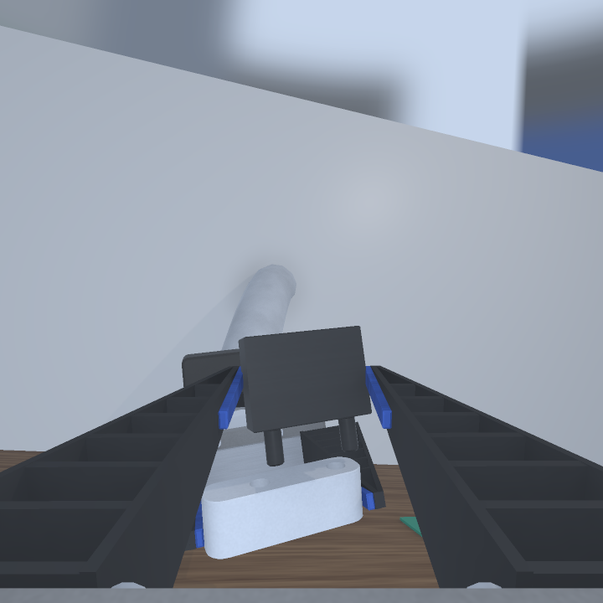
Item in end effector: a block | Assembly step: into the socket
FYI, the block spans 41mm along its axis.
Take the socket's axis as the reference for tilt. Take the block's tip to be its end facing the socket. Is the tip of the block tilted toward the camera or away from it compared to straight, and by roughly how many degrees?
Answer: Toward the camera, 9°
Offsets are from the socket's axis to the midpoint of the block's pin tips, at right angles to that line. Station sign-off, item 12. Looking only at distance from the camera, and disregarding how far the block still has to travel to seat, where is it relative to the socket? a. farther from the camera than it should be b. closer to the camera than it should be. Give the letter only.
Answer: a
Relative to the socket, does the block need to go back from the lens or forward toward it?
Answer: Forward toward the lens, 4.8 mm.
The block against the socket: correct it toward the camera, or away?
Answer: toward the camera
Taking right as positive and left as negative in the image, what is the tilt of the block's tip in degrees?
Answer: 3°
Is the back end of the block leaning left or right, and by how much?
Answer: Left, 3°
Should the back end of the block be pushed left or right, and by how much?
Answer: Right, 3°
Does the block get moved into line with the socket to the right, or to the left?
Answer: left
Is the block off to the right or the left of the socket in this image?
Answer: The right
